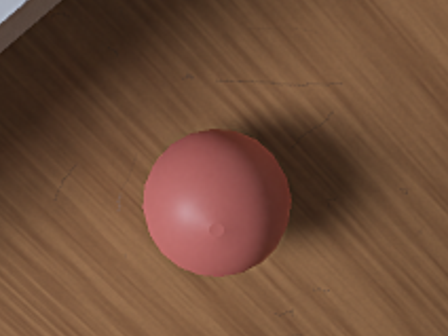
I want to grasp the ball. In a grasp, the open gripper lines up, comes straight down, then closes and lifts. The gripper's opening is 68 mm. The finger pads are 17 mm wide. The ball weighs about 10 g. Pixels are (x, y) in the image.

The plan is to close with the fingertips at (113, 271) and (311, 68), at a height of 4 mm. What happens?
It's held firmly, and lifts cleanly.
